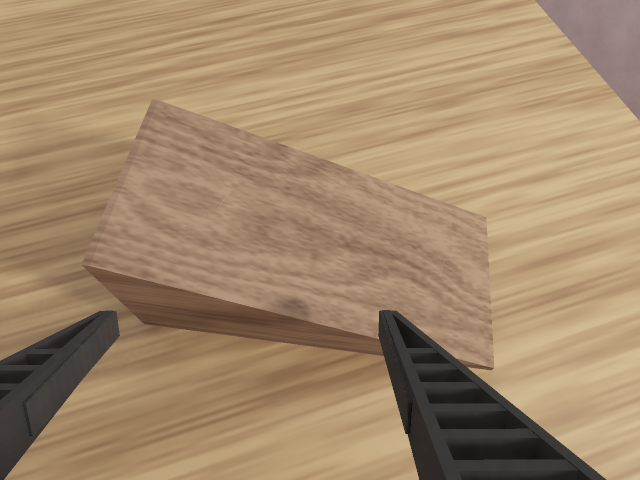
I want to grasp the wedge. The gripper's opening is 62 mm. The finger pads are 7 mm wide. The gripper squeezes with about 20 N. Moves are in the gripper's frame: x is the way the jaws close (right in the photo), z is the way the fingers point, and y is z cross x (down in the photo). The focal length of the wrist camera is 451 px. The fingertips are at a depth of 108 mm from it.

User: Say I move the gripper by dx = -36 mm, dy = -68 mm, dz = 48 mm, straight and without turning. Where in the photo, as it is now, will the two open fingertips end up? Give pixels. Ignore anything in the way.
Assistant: (37, 40) and (246, 41)

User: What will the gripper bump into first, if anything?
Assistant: The wedge

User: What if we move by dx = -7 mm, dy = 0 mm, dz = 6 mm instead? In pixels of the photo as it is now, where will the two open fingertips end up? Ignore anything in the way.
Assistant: (100, 312) and (348, 312)

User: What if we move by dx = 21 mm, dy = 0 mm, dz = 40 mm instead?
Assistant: (233, 266) and (425, 266)

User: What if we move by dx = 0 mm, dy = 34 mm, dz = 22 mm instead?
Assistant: (161, 390) and (364, 389)

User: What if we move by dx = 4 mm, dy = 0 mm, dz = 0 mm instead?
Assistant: (136, 323) and (396, 322)

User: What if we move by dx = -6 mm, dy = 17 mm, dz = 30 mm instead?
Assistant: (144, 327) and (343, 327)
